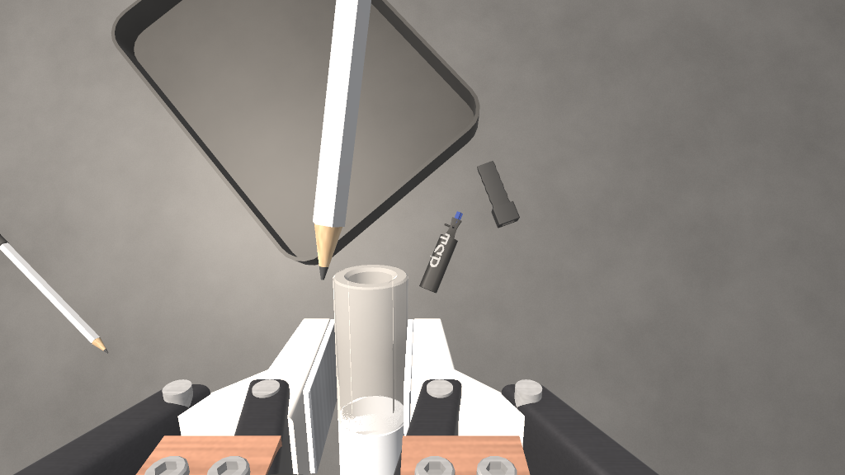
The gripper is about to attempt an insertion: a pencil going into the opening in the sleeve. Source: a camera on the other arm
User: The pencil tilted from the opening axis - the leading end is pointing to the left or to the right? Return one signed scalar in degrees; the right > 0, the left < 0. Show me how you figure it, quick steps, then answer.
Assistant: Leading end at (322, 279)
50 mm back along its center line: (349, 38)
If it were straight, that would be at (311, 31)
The difference has a component of 37.1 px to the right
At about 5.2 px/mm, that's 37.1 / 5.2 = 7.1 mm
Its back end leans asin(7.1 / 50) = 8° that way, so its leading end points to the left
Answer: -8
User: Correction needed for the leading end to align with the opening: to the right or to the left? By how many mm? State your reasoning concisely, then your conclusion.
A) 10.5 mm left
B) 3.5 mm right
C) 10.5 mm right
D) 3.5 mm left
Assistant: Leading end at (322, 279), opening at (370, 275)
Gap along the axis ≈ 0.2 mm
Pushed straight in, it lands at (322, 280)
Its miss has a component of 48.4 px to the left
Scale that way ≈ 4.6 px/mm
Offset = 48.4 / 4.6 = 10.5 mm
Answer: C
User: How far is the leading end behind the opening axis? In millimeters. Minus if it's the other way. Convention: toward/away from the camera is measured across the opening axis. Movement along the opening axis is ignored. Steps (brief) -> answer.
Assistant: Leading end at (322, 279), opening at (370, 275)
Gap along the axis ≈ 0.2 mm
Pushed straight in, it lands at (322, 280)
Its miss has a component of 3.2 px toward the viewer
Scale that way ≈ 1.44 px/mm
Offset = 3.2 / 1.44 = 2.2 mm
Answer: -2.2
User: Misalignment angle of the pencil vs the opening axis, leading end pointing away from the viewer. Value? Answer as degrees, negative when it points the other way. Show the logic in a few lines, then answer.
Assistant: If it were straight, the pencil would be seen about 71° from end-on
It's seen about 74° from end-on
Its back end leans 74 - 71 = 3° away from the viewer, so its leading end points toward the viewer
Answer: -3
